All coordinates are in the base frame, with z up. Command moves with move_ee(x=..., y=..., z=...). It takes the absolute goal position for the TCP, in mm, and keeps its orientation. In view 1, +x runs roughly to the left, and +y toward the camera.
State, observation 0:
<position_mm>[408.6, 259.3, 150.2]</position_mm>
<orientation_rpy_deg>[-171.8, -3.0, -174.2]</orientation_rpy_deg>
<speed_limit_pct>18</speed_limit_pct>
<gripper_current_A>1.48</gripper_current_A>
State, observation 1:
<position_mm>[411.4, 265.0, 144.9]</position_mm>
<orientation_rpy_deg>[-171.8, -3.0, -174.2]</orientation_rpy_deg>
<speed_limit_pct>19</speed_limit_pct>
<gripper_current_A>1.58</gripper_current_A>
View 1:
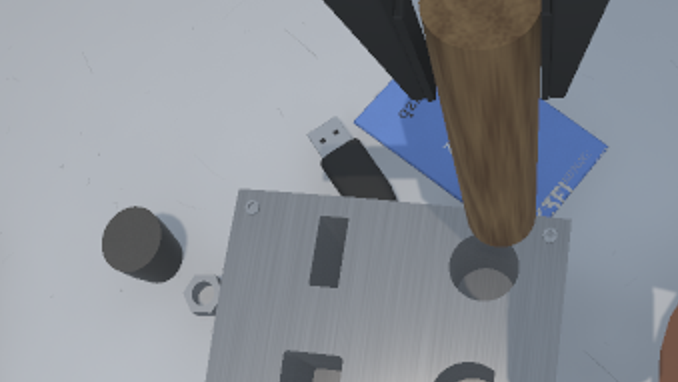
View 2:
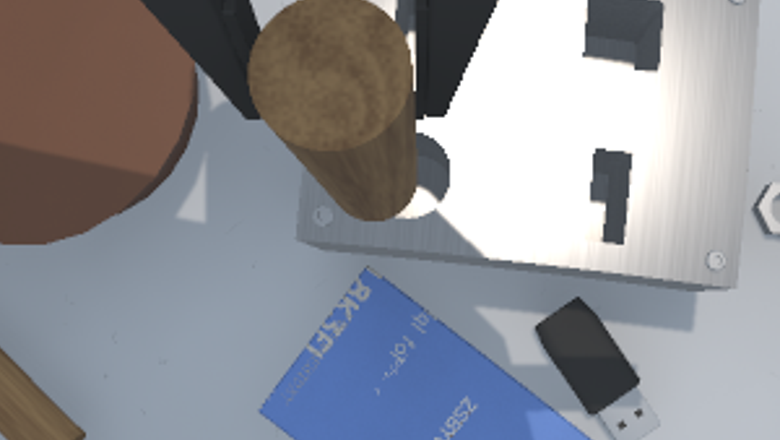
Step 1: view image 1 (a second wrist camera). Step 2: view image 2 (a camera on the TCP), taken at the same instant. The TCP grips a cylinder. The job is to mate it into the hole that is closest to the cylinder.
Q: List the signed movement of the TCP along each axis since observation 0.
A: [2.8, 5.7, -5.3]
